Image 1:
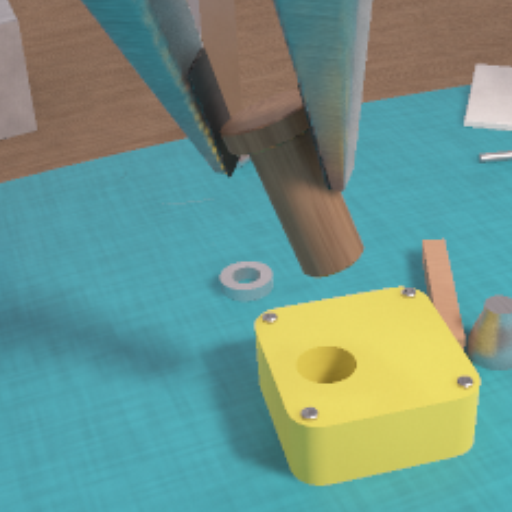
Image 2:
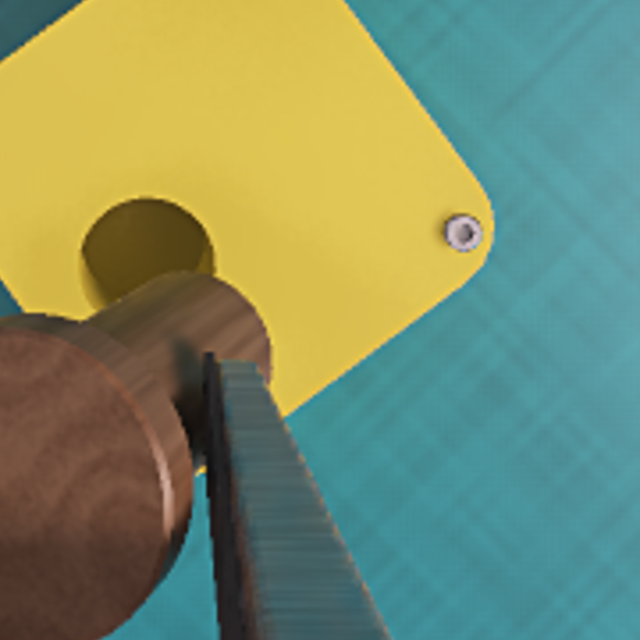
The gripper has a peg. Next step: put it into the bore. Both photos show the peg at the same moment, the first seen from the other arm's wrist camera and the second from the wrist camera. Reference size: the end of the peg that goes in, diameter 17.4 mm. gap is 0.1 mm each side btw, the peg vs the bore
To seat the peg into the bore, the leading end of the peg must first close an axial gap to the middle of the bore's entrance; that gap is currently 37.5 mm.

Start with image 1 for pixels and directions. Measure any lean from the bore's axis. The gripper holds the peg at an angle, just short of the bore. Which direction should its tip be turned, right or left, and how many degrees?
Left, 20 degrees

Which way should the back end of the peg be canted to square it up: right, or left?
It should be canted right.

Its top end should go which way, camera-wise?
Toward the camera.

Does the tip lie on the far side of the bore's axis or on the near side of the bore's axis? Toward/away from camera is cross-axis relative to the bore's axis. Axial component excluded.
near side
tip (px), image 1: (334, 261)
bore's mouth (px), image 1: (326, 364)
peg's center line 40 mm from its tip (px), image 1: (274, 127)
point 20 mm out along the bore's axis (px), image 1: (324, 308)
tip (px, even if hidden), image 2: (194, 352)
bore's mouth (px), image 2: (147, 266)
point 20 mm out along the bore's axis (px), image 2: (152, 298)
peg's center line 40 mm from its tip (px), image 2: (41, 472)
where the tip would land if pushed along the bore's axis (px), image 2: (177, 282)
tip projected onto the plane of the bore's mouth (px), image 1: (336, 371)

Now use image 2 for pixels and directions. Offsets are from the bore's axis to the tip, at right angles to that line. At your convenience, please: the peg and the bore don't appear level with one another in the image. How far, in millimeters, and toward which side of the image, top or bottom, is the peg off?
Toward the bottom, 2 mm

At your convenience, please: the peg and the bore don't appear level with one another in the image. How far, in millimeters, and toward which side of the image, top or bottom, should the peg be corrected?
Toward the top, 2 mm
